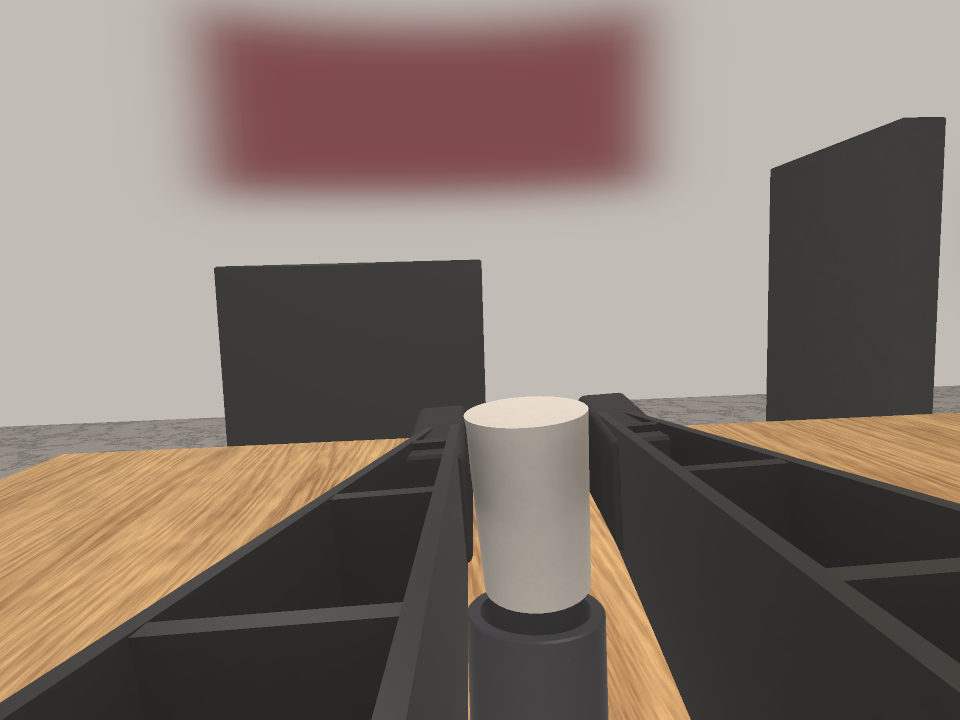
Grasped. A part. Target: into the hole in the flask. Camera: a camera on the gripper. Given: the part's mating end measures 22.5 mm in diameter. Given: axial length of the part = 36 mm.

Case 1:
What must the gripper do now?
Swing the part's back end 2 deg right and 8 deg away from the camera, pivoting on its tip. Move the part 1 mm left and 6 mm away from the camera. Then guide it straight in.
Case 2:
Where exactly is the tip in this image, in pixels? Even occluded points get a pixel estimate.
(537, 583)
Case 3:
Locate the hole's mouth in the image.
(535, 608)
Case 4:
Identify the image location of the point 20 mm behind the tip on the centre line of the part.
(530, 488)
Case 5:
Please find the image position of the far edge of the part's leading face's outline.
(536, 557)
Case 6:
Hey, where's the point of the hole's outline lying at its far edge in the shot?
(534, 586)
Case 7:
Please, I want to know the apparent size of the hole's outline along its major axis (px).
111
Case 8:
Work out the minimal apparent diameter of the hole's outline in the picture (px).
49
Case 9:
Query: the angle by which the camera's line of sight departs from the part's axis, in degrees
60
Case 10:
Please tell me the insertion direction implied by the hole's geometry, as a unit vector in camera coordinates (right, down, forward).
[0.03, 1.00, 0.03]
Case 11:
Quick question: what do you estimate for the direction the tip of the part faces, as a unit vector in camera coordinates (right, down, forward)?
[0.08, 0.98, 0.16]
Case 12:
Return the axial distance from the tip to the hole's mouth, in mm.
8
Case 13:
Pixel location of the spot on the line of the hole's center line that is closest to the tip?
(534, 572)
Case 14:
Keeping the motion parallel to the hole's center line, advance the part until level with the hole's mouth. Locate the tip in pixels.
(538, 621)
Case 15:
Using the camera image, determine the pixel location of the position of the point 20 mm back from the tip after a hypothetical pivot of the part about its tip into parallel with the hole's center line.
(534, 484)
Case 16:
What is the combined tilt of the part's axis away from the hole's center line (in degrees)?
8
